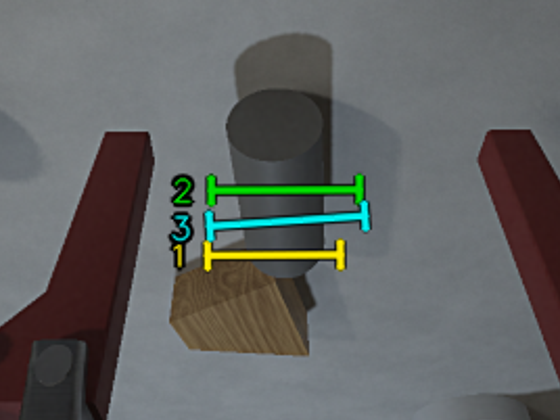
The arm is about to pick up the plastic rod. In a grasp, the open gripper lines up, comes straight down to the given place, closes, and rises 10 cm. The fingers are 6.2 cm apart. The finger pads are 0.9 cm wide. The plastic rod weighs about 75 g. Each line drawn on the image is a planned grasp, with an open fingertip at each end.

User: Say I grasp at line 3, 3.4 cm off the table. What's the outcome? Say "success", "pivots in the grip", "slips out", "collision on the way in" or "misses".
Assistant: slips out
